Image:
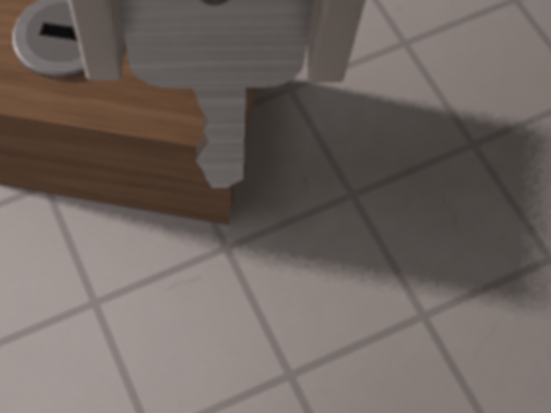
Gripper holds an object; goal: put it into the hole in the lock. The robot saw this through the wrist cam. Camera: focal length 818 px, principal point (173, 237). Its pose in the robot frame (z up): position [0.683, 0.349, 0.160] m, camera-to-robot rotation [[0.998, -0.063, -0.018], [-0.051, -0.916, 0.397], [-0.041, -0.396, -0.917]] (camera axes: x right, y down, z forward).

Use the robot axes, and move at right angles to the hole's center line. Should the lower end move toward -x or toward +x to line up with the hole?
-x
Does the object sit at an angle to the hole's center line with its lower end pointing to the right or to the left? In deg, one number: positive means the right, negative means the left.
+0.8
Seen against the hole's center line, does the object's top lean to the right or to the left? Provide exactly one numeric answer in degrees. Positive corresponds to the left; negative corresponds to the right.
+0.8
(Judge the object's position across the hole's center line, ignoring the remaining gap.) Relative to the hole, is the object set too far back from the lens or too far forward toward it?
Too far forward toward the lens, 37.3 mm.
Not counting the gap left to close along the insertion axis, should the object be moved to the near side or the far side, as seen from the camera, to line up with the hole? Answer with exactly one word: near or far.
far
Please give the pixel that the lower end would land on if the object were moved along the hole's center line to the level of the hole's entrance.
(219, 186)
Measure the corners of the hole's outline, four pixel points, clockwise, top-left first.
(43, 22), (85, 28), (81, 41), (38, 35)
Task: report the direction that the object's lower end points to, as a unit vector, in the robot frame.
[0.02, -0.04, -1.00]
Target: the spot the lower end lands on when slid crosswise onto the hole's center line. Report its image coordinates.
(60, 24)
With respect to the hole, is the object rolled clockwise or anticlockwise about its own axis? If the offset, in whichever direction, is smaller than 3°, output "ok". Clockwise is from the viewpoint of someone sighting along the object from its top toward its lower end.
Anticlockwise
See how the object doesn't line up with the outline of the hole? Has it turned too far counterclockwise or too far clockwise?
counterclockwise
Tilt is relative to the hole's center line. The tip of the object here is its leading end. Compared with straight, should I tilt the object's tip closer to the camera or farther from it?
Farther from the camera.
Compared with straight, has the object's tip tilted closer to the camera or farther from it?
Closer to the camera.
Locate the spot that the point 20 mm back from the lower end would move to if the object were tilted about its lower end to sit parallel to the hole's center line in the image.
(220, 118)
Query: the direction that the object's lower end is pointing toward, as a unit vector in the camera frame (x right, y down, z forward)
[0.06, 0.43, 0.90]
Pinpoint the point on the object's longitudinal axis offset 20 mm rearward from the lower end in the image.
(217, 113)
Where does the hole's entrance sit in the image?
(62, 32)
